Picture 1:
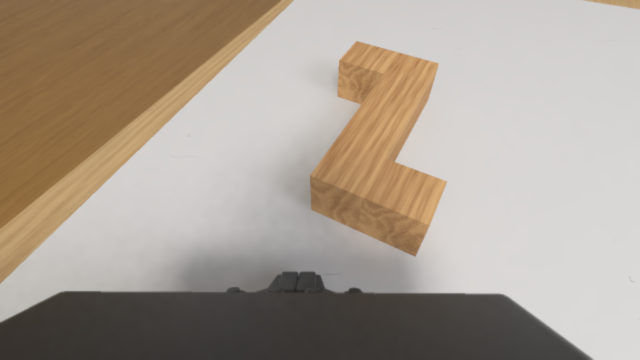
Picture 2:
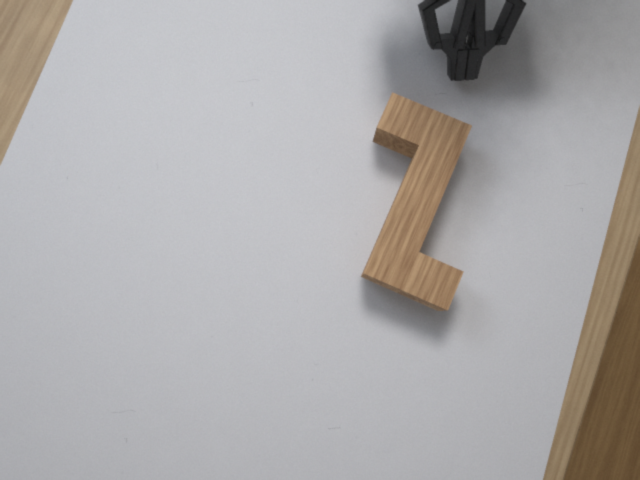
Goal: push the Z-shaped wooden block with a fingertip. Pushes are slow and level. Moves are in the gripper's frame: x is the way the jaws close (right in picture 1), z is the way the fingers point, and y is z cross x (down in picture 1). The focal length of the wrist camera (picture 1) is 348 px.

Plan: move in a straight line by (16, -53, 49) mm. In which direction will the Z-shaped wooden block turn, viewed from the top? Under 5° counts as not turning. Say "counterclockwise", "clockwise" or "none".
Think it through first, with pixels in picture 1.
The push goes from (298, 287) to (331, 165).
In picture 1, it goes mostly up.
The center of mass is at (380, 130). Projected to the push's height, it's at (379, 140).
The push's line passes left of the center of mass.
Pushing up, left of the center of mass, turns it clockwise.
Answer: clockwise
